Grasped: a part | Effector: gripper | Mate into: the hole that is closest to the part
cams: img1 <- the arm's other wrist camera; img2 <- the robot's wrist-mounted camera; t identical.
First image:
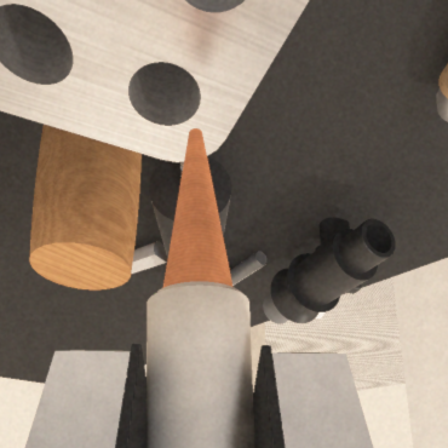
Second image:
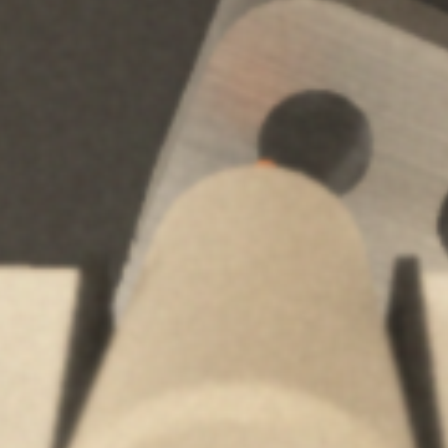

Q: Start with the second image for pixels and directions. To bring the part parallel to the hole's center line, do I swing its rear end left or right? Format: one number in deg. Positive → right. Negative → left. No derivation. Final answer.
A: 1
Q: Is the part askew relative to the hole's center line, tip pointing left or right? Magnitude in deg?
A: Right, 1°
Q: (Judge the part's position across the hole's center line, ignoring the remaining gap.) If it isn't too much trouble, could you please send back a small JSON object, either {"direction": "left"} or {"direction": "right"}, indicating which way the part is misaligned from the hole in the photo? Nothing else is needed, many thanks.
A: {"direction": "left"}
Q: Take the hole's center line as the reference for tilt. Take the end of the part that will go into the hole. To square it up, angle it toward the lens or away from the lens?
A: Toward the lens
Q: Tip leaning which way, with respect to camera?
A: Away from the camera.
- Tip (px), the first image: (195, 133)
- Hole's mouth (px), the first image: (164, 96)
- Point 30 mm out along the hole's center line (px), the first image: (158, 246)
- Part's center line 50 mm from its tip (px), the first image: (200, 425)
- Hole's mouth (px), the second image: (315, 147)
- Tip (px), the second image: (264, 171)
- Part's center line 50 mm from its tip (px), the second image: (250, 383)
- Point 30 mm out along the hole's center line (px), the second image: (334, 248)
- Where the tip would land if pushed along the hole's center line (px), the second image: (264, 149)
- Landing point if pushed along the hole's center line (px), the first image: (196, 95)
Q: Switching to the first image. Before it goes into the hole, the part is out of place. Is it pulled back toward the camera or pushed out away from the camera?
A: Pulled back
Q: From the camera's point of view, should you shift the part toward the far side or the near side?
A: The far side
